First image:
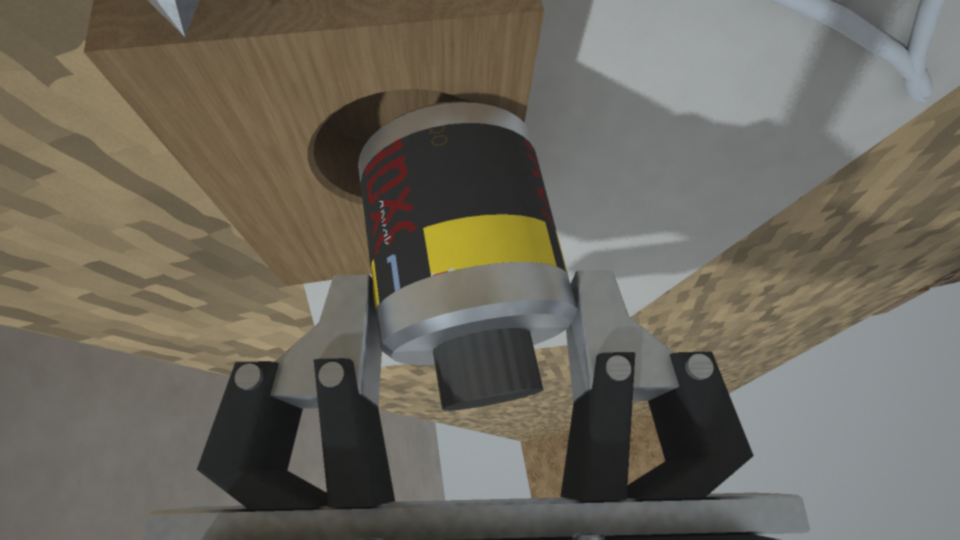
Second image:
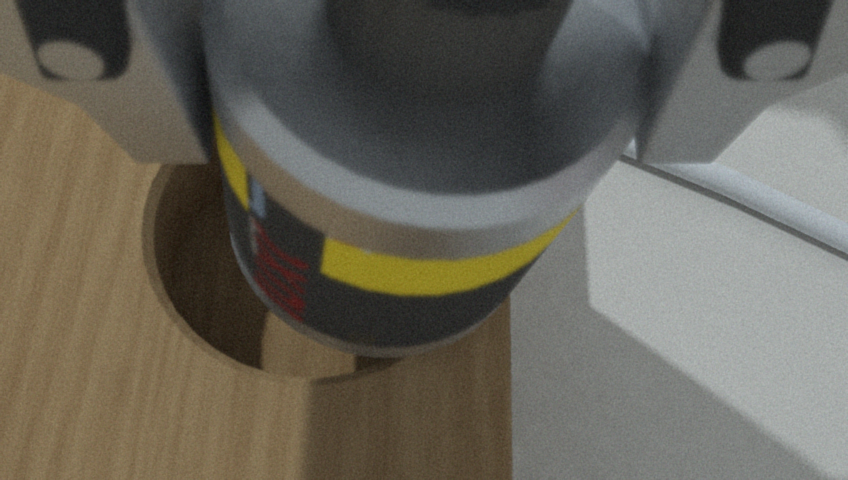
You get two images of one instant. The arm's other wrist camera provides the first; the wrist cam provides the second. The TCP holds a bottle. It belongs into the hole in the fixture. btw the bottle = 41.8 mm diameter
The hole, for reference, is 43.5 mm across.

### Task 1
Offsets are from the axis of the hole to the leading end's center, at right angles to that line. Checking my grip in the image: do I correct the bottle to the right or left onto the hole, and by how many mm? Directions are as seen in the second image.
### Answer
Left, 9.3 mm

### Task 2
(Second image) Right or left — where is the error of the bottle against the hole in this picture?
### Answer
Right

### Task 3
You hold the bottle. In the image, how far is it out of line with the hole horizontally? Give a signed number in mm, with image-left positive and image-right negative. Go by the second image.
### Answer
-9.3 mm

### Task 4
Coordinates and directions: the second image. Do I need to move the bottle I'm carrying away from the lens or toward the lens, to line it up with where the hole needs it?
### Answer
I need to move it toward the lens.

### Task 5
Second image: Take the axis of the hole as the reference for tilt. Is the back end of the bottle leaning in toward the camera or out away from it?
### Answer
toward

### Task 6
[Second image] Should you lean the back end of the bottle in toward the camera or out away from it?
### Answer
away
